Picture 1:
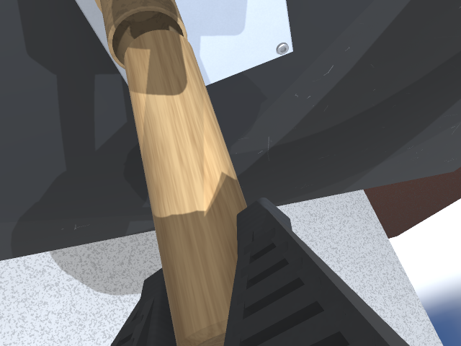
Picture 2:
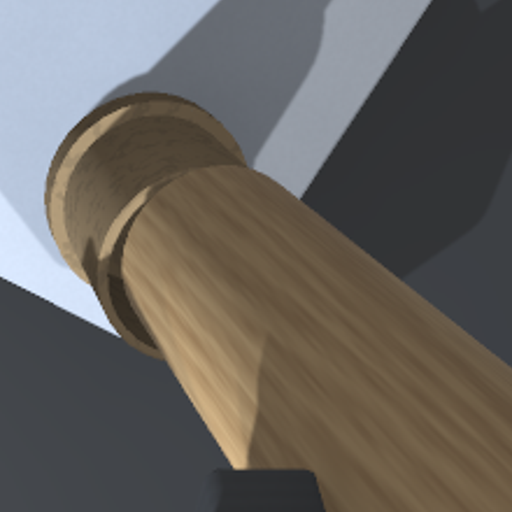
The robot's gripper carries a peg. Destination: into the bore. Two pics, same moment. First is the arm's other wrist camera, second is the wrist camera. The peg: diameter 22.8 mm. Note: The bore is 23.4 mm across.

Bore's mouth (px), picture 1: (149, 43)
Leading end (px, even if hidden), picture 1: (158, 57)
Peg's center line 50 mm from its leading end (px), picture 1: (190, 177)
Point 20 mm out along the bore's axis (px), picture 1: (159, 82)
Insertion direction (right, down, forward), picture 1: [-0.28, -0.77, 0.58]
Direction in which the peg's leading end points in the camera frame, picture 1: [-0.26, -0.78, 0.57]
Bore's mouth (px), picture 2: (198, 269)
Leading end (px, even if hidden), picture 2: (210, 254)
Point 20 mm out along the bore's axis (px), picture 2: (237, 321)
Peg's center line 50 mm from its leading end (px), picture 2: (349, 410)
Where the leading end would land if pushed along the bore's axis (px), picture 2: (202, 244)
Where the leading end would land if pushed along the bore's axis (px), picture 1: (156, 49)
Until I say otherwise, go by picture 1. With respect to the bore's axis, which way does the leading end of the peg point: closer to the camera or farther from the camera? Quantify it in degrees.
Closer, 1°
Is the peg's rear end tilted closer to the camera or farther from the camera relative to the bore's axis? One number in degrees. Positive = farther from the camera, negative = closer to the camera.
1
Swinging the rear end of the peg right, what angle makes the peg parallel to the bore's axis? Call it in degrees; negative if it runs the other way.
1
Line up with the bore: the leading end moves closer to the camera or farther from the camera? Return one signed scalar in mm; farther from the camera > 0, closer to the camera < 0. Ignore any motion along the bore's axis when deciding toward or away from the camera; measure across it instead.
-2.7
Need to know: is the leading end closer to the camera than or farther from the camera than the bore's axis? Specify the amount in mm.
Farther, 2.7 mm
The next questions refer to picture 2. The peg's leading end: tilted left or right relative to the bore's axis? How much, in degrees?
Left, 1°
